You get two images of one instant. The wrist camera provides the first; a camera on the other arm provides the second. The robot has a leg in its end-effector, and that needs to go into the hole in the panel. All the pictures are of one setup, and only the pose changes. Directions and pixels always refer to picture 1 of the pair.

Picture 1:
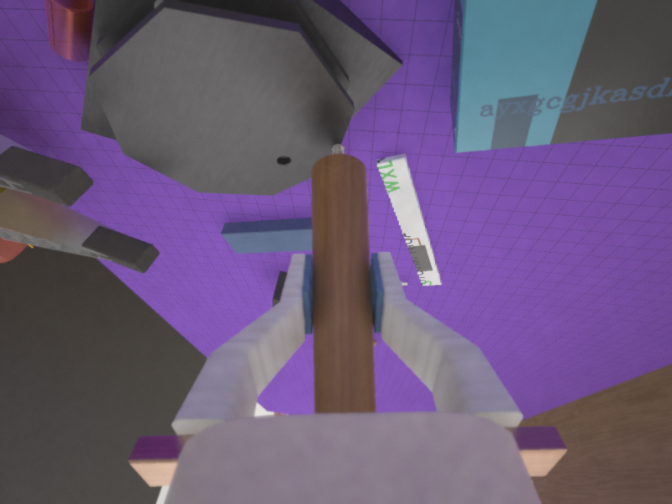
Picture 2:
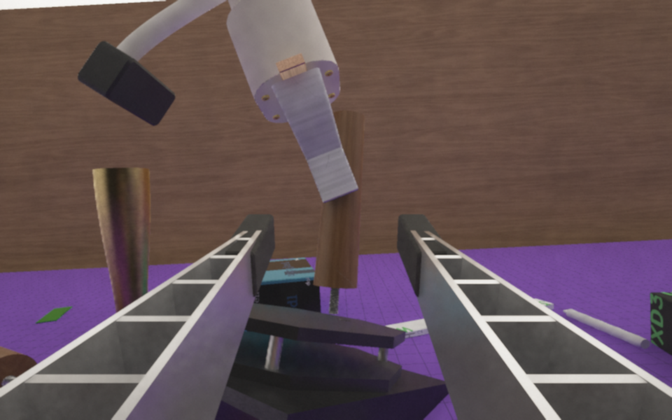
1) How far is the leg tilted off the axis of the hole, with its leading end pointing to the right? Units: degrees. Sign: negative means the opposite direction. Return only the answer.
+6
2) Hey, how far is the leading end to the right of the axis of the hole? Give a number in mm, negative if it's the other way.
+28.3
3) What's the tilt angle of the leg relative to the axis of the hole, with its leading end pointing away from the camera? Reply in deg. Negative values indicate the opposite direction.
+4
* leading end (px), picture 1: (338, 148)
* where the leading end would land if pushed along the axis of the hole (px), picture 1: (338, 146)

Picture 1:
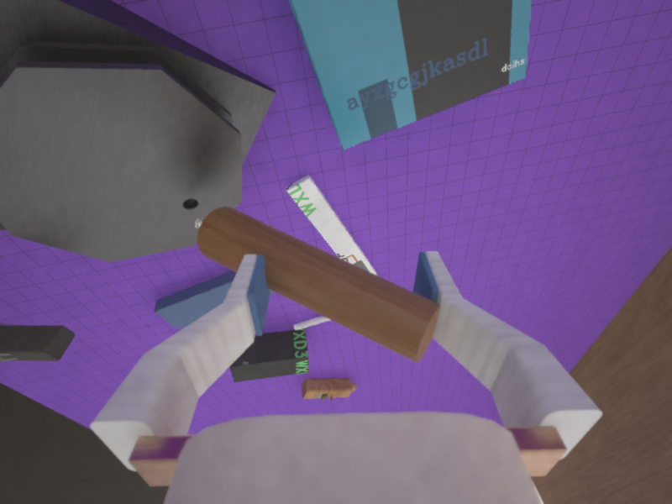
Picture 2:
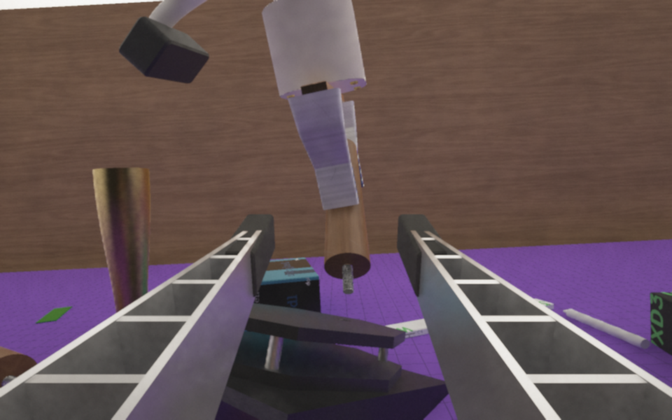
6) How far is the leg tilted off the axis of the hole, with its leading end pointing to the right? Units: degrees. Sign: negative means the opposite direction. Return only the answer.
-29
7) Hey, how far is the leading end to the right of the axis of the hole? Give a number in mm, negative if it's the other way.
+1.6
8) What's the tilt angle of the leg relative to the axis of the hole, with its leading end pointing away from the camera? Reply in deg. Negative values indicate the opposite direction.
+16
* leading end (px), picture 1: (199, 223)
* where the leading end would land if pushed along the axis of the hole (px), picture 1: (193, 203)

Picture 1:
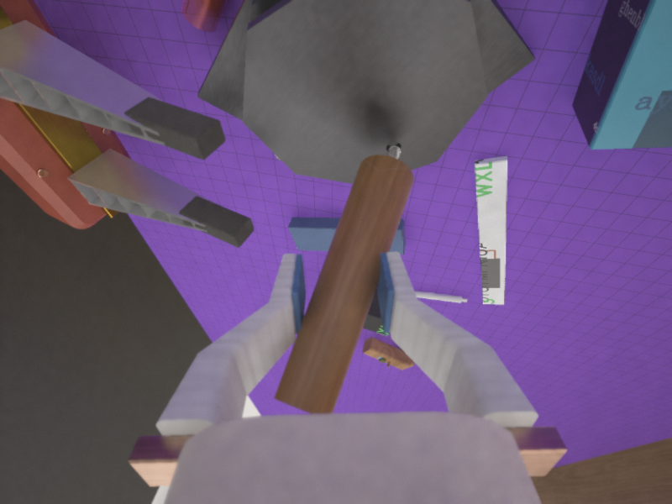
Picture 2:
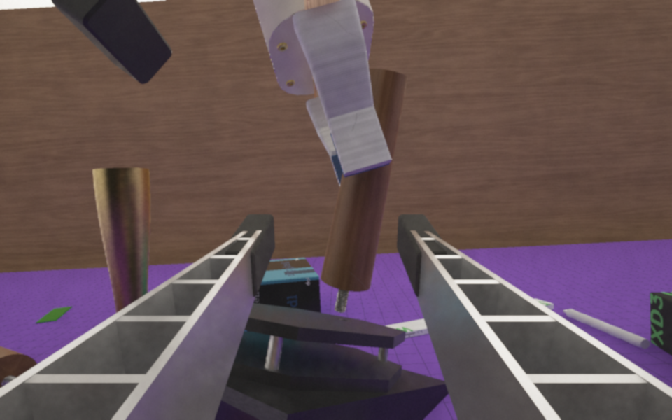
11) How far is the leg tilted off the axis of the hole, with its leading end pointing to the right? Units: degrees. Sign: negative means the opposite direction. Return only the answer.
+20
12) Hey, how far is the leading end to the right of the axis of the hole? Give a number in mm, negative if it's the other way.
+0.5
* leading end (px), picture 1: (395, 149)
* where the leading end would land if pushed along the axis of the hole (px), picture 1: (394, 143)

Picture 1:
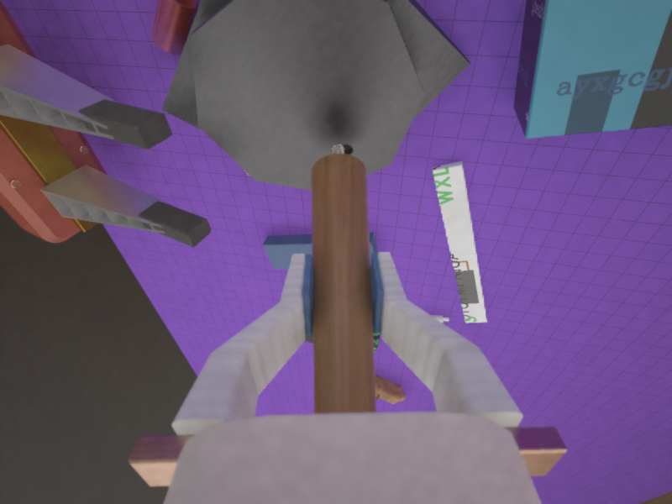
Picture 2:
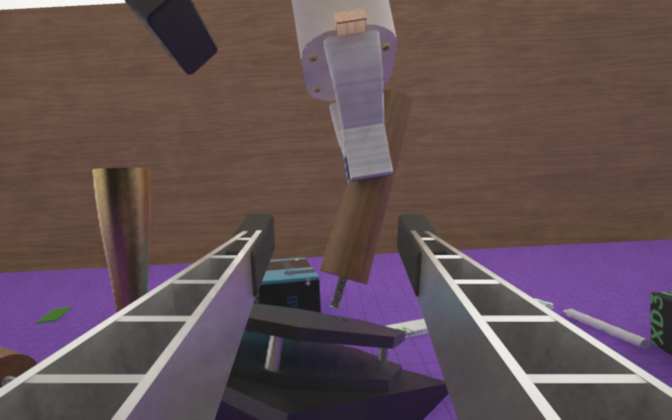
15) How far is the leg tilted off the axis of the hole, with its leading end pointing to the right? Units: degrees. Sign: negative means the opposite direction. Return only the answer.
+1
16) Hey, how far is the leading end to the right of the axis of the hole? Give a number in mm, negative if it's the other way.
-3.9
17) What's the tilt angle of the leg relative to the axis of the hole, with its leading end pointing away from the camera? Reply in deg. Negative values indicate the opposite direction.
-8
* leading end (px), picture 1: (338, 148)
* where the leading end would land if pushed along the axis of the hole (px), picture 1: (338, 141)
